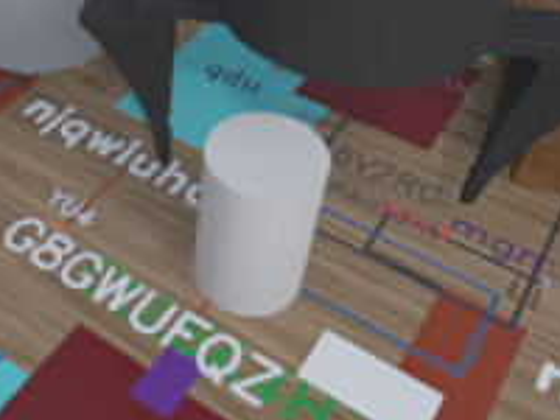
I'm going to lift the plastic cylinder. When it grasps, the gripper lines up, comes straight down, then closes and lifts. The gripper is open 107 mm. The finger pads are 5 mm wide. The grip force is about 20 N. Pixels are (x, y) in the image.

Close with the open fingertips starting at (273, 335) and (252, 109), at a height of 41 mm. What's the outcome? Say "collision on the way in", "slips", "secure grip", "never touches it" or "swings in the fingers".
secure grip
